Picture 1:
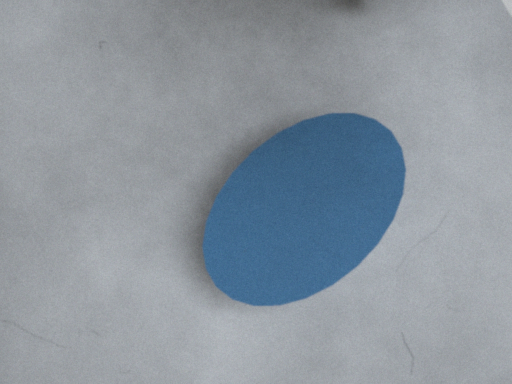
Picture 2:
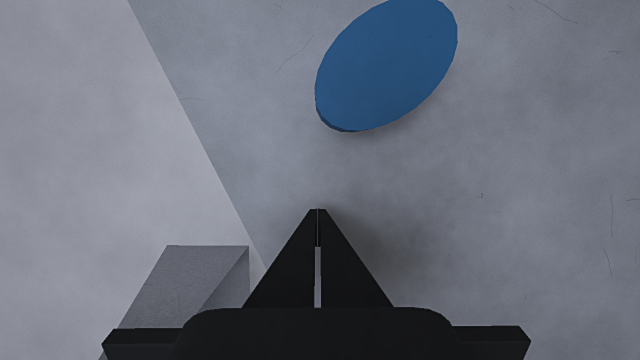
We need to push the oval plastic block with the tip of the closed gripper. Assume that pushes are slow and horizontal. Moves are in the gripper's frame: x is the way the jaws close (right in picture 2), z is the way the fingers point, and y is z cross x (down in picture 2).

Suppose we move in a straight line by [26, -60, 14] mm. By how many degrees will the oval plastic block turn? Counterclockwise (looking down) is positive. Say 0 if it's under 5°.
0
